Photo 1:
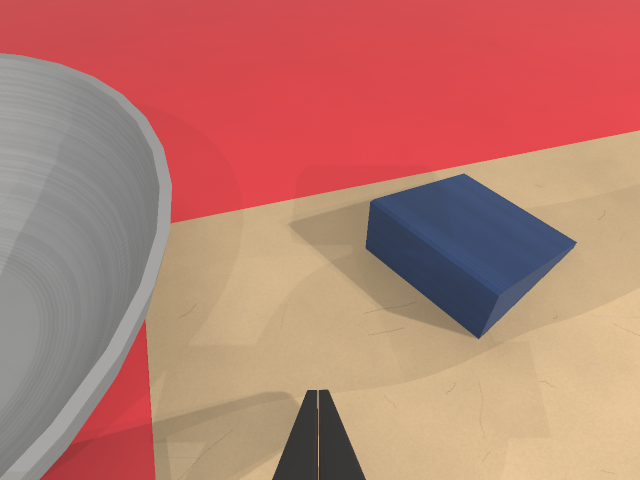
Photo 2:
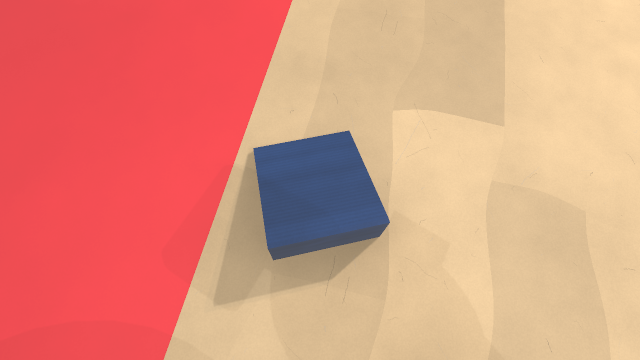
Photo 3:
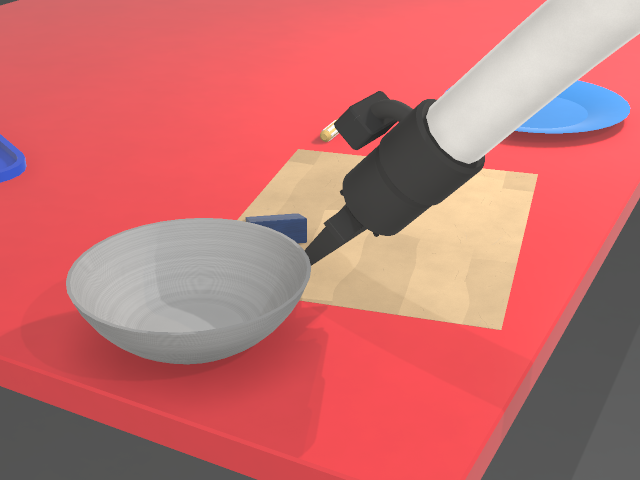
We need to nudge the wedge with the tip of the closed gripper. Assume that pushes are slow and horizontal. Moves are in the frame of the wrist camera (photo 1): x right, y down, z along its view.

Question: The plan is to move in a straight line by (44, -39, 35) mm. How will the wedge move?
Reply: It slides along with almost no turn.
